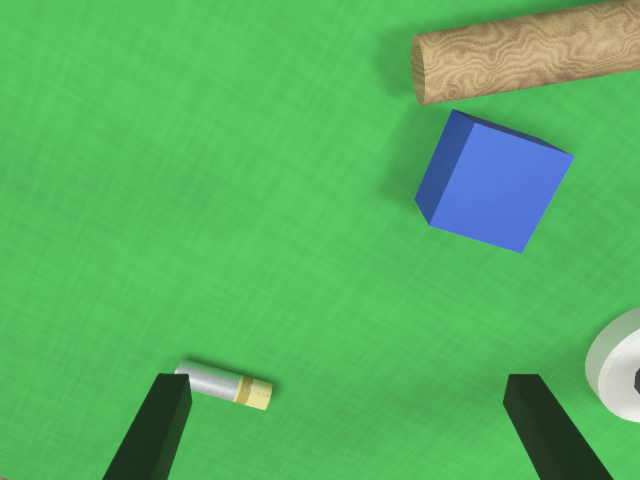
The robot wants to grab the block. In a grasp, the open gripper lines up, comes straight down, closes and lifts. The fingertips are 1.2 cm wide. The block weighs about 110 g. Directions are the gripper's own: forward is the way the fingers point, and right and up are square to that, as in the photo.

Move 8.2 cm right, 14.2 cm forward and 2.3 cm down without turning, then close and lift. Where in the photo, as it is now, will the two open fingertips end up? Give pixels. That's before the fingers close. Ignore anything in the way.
(392, 250) and (550, 251)

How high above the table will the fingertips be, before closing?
1.5 cm

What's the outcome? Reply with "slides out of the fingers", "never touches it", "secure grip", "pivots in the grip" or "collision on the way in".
never touches it

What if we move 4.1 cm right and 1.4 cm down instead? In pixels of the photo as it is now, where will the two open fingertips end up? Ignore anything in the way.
(329, 424) and (629, 424)

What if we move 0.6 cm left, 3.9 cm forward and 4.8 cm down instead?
(212, 414) and (438, 414)
